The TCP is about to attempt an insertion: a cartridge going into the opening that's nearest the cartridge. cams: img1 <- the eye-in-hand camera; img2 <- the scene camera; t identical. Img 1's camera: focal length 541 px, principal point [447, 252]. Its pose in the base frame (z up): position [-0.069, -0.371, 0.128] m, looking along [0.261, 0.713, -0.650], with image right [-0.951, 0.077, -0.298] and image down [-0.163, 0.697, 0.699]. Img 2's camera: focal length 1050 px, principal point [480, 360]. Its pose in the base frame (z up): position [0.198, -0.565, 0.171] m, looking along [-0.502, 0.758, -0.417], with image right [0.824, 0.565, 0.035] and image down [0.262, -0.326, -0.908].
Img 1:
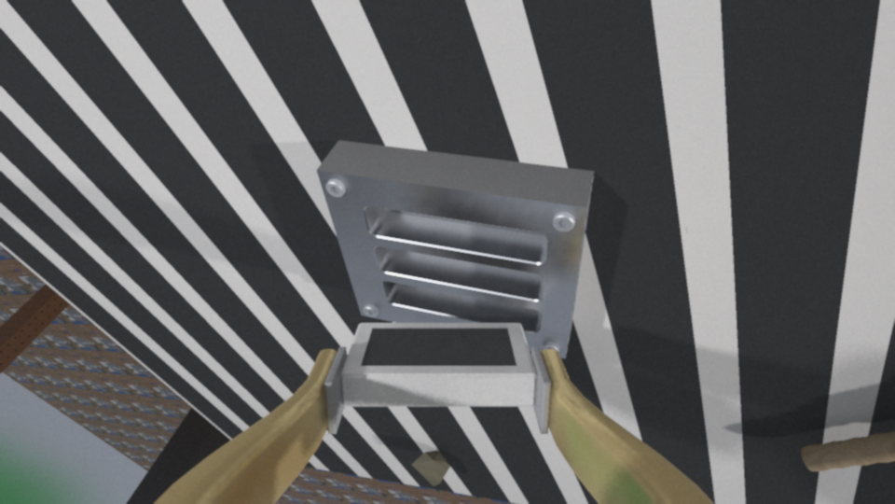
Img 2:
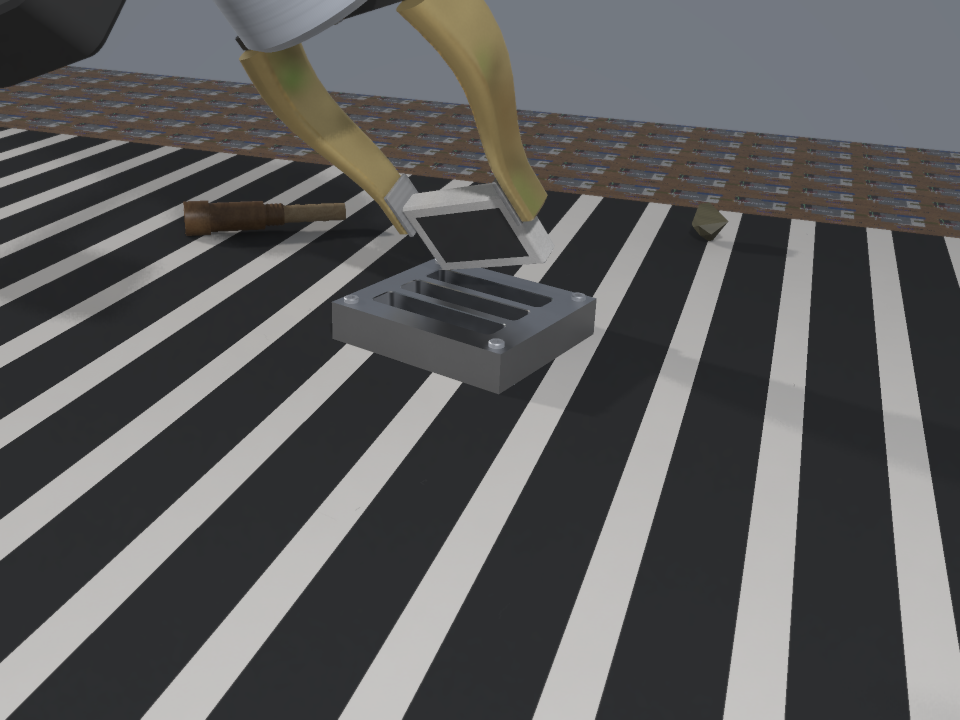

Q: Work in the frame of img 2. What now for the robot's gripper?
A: Swing the cartridge's rear end 30 degrees right and 16 degrees farther from the camera, pivoting on its leading end. Move the cartridge 3.6 mm left. Then guide it straight in.
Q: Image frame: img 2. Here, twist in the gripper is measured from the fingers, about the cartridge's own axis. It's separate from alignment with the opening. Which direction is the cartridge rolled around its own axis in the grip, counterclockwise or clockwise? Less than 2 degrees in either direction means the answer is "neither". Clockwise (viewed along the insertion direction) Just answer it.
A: neither
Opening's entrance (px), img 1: [459, 307]
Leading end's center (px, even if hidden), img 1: [440, 335]
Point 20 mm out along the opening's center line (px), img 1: [441, 353]
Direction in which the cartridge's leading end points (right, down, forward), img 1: [0.00, -0.30, 0.95]
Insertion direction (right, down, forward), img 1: [0.30, -0.70, 0.65]
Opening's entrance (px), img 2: [488, 287]
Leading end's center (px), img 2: [497, 259]
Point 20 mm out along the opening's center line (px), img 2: [489, 241]
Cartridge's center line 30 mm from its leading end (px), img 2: [462, 204]
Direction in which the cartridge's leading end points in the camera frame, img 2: [0.48, 0.68, 0.55]
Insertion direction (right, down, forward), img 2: [-0.04, 0.91, 0.42]
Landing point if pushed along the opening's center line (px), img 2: [496, 287]
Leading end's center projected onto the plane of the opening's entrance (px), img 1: [450, 308]
